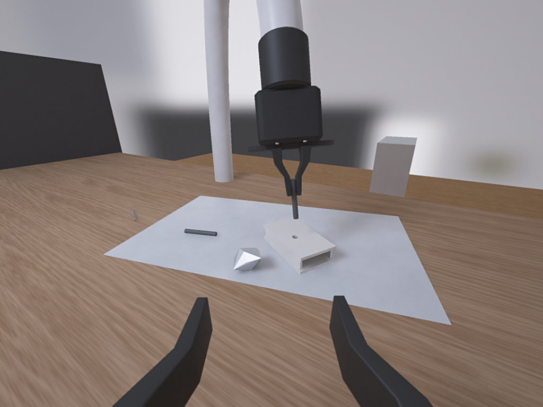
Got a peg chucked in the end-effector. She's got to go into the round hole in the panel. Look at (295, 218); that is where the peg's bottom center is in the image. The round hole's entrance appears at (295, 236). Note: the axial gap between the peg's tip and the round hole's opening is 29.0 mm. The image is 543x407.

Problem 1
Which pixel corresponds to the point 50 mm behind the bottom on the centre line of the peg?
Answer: (293, 183)
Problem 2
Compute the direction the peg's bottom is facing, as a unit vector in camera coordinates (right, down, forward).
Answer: [0.11, 0.92, 0.38]
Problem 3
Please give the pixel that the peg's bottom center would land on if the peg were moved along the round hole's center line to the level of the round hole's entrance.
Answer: (295, 236)
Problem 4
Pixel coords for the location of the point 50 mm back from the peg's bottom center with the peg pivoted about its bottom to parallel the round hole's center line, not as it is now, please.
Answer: (297, 182)
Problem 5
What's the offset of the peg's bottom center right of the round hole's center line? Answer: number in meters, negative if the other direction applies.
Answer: 0.0000
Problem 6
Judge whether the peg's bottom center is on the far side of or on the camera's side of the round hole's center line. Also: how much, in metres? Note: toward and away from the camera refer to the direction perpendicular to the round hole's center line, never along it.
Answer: Can't tell exactly from this view: somewhere between 0.0070 m to the camera's side and 0.0050 m to the far side. A closer look or another angle would help.
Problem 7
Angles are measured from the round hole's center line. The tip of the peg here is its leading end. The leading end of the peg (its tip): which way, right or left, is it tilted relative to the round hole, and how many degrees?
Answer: Right, 6.1°
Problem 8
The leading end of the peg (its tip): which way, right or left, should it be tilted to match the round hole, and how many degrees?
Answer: Left, 6.1°
